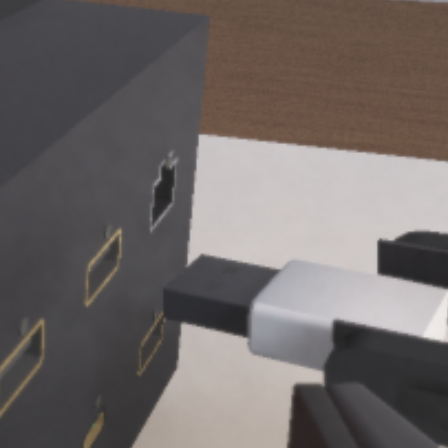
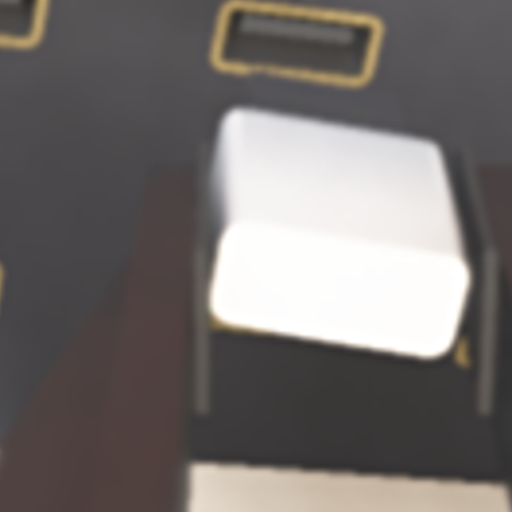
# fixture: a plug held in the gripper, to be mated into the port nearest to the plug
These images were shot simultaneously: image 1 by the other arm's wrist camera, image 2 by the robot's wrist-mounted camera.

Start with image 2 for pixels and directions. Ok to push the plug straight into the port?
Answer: No. Swing the plug's tail end 5.3° right and 8.0° farther from the camera, pivoting on its tip. Then guide it straight in.

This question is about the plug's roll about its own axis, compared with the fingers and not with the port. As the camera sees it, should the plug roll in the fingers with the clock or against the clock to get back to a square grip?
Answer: against the clock

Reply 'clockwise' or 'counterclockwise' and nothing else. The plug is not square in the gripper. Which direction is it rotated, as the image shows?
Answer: clockwise
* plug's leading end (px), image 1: [181, 285]
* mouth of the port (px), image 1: [103, 266]
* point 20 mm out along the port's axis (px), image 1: [250, 297]
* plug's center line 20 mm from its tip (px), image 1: [333, 318]
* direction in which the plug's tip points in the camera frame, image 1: [-0.84, -0.16, 0.53]
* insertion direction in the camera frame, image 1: [-0.91, -0.17, 0.38]
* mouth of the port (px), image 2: [297, 43]
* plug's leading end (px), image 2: [318, 106]
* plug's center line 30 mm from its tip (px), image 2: [337, 279]
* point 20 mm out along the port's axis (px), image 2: [340, 159]
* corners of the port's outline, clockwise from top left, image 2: [229, 6], [375, 24], [362, 79], [218, 62]
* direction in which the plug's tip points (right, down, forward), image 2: [-0.02, -0.36, 0.93]
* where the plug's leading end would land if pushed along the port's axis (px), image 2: [296, 46]
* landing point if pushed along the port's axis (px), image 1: [103, 268]

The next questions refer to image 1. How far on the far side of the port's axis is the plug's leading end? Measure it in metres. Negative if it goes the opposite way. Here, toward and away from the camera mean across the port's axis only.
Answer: 0.000

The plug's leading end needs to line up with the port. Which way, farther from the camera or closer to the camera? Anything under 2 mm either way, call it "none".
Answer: none
